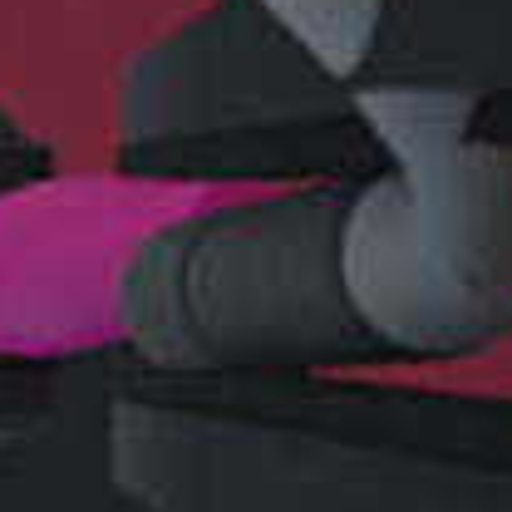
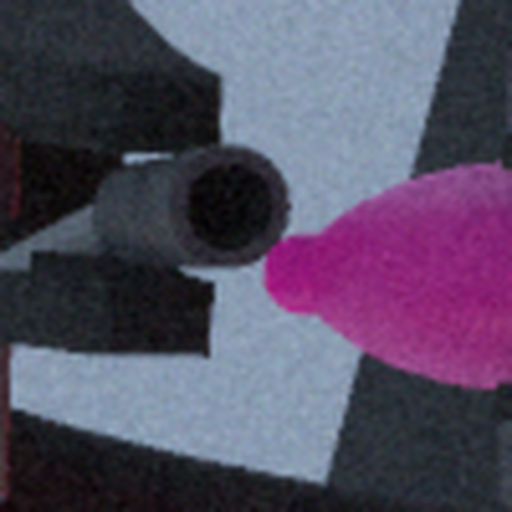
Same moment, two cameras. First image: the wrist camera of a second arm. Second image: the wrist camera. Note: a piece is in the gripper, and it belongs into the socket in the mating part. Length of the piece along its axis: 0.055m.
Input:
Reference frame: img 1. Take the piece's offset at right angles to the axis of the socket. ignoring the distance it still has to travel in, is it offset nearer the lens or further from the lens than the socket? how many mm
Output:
further from the lens, 5.1 mm
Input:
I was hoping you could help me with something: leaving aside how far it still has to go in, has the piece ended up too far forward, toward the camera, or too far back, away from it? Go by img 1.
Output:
back
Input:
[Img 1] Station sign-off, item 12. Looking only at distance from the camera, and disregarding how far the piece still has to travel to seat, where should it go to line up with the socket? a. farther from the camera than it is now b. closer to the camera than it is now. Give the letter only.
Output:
b
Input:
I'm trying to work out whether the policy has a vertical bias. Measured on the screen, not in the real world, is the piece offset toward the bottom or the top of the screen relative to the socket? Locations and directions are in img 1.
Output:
Top
